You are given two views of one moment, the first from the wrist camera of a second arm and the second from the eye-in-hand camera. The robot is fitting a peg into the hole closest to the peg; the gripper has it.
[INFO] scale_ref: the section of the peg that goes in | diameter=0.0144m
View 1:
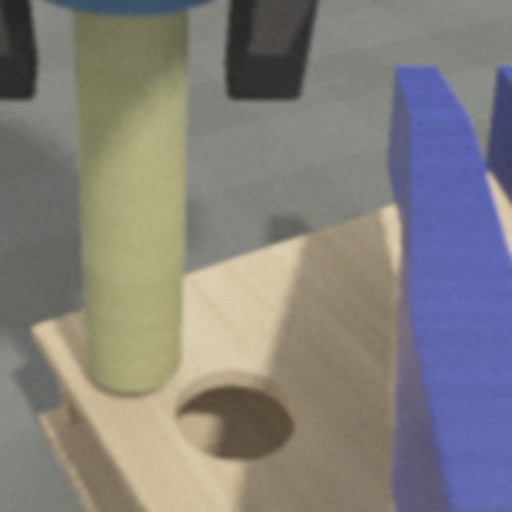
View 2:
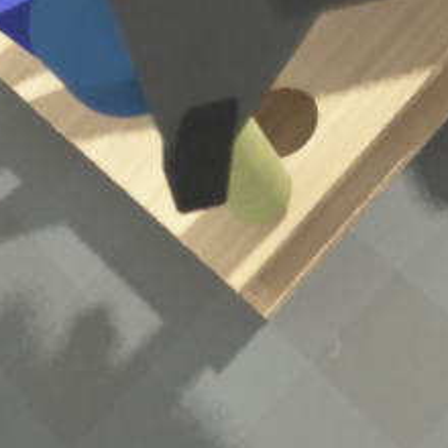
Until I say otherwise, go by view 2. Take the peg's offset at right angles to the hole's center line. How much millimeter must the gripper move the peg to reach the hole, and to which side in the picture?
3.7 mm to the right

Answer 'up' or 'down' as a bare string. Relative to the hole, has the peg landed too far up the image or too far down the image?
down

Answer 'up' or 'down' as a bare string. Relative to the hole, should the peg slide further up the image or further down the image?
up

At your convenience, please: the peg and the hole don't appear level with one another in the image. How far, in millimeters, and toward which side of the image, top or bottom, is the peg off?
Toward the bottom, 16.6 mm
